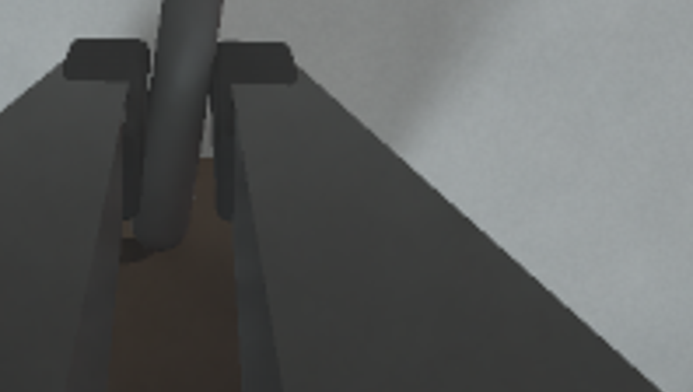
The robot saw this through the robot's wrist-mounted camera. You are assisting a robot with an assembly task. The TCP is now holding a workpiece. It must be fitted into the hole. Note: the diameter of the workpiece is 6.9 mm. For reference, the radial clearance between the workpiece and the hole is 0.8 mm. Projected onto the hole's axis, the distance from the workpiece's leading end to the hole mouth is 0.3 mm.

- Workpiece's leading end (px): [156, 248]
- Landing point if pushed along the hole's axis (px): [156, 250]
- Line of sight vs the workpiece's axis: 67°
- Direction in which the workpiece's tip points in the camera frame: [-0.15, 0.95, 0.28]

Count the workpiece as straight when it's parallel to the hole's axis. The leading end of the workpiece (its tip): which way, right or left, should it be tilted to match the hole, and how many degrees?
Right, 8°

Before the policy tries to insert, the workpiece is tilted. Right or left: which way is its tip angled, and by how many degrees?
Left, 8 degrees
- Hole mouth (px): [119, 250]

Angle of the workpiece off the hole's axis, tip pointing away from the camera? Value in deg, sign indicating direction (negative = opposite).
1

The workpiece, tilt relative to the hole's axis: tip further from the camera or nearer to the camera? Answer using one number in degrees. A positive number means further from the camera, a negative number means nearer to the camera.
1
